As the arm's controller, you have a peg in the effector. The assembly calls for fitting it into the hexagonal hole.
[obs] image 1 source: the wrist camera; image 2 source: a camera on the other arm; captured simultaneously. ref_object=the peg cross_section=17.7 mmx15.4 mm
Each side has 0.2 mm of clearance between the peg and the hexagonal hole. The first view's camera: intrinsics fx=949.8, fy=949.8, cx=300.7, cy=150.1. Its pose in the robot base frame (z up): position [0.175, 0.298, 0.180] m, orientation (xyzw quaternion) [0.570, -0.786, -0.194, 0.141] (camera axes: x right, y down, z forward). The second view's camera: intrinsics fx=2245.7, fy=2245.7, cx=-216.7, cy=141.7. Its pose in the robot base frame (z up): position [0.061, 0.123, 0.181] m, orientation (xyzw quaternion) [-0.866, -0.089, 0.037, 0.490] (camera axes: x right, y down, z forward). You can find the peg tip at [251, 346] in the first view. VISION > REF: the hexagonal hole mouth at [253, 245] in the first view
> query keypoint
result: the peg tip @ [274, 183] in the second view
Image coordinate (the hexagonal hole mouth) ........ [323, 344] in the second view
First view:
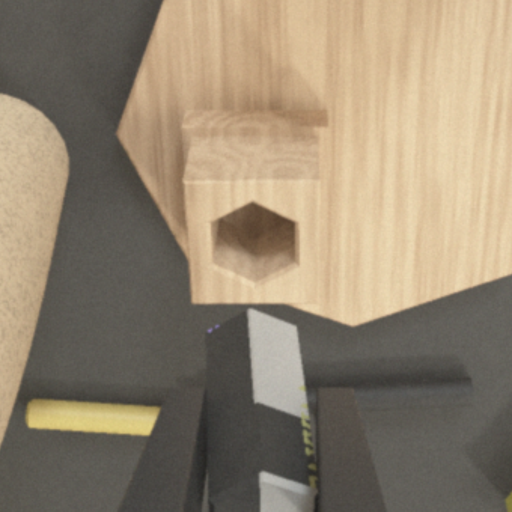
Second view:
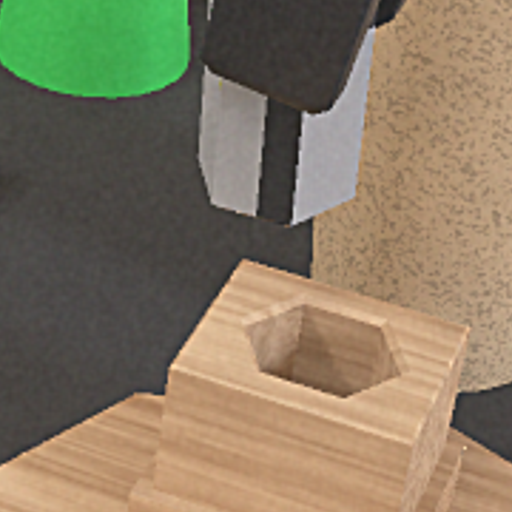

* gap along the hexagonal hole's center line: 19.0 mm
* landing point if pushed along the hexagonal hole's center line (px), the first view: [256, 281]
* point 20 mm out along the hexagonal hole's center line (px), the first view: [248, 311]
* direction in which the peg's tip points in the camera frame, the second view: [0.05, 0.82, 0.57]
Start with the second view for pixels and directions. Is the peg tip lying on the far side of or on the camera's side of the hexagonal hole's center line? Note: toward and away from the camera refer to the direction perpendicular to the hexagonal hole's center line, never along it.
far side
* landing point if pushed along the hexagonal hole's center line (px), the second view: [252, 324]
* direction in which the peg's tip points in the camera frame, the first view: [-0.10, -0.49, 0.87]
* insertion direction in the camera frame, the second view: [-0.02, 0.86, 0.52]
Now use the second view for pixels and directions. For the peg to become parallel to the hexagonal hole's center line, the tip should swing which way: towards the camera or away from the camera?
towards
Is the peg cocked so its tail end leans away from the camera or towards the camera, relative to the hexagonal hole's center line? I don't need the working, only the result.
towards
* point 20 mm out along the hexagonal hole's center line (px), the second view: [350, 195]
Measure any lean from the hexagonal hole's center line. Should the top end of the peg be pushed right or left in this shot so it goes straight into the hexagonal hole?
Right.
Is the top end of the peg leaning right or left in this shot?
Left.
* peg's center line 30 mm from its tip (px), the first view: [261, 483]
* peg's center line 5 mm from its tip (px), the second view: [278, 146]
